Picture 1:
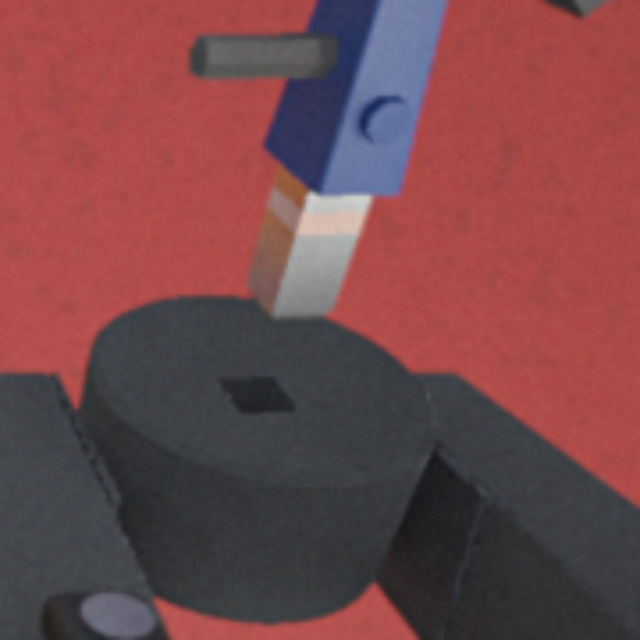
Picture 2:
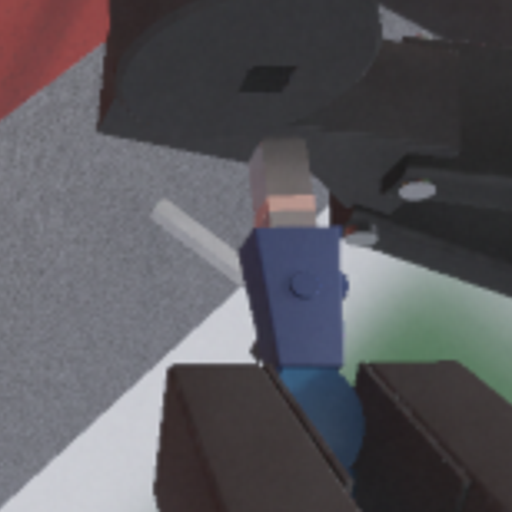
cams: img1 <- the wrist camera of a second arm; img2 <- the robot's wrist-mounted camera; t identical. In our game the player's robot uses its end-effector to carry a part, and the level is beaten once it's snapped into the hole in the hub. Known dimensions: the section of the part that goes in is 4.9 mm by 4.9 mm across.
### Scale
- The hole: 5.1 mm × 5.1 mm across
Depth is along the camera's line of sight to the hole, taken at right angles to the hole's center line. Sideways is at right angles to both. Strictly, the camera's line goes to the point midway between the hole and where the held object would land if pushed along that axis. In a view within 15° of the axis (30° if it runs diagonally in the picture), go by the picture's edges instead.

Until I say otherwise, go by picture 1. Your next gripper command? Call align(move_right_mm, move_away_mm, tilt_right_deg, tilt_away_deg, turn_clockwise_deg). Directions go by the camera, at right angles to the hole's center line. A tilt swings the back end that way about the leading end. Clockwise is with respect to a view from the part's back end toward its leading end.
align(0.0, 0.0, 0, 0, 0)
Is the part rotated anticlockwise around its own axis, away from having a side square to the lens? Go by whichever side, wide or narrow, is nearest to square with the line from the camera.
yes
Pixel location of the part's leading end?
[285, 305]
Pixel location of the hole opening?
[257, 394]
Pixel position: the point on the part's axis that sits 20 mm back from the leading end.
[361, 60]
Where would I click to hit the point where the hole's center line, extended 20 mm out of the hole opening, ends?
[325, 175]
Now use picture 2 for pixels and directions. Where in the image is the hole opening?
[266, 80]
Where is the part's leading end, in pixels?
[275, 146]
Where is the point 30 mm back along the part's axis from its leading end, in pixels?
[307, 396]
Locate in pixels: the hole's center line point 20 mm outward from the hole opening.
[286, 235]
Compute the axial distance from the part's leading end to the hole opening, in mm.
8.7 mm
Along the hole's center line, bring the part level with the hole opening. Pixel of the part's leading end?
[266, 80]
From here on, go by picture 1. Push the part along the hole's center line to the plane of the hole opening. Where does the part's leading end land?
[257, 394]
